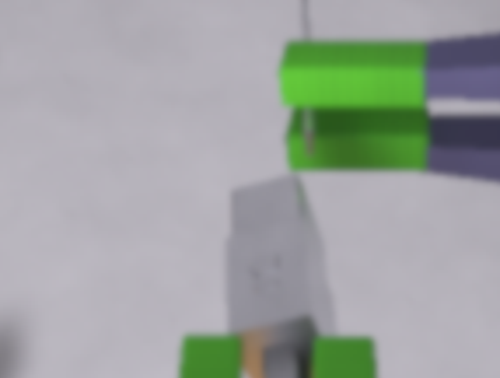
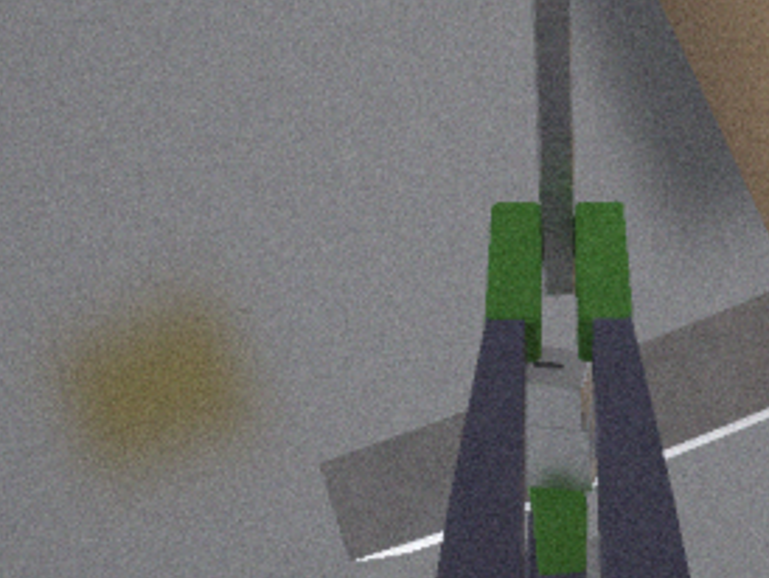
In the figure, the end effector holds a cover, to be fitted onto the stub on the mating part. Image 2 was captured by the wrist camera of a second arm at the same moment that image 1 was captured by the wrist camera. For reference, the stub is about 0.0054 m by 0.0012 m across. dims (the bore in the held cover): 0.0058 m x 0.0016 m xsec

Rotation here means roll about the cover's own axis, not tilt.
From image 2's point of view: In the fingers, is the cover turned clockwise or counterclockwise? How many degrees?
17° clockwise
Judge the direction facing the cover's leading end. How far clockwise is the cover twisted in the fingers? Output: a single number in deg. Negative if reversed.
17
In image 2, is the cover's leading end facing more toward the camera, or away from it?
toward
